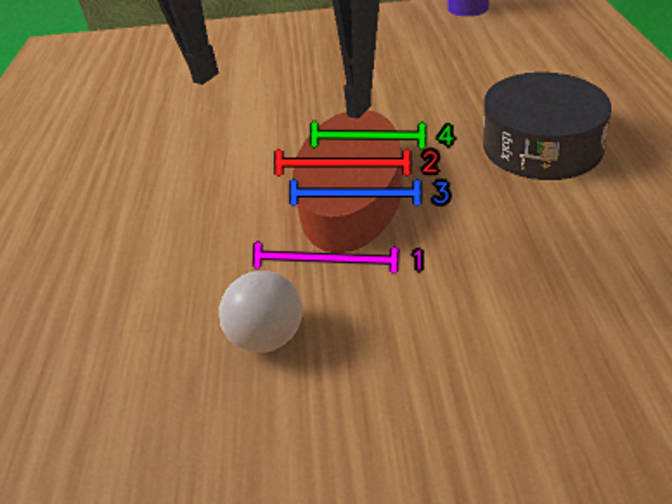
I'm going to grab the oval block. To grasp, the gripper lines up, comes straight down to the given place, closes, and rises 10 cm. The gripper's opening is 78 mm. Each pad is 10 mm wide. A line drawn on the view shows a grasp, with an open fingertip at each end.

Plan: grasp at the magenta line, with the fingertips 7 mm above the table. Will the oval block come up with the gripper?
No.
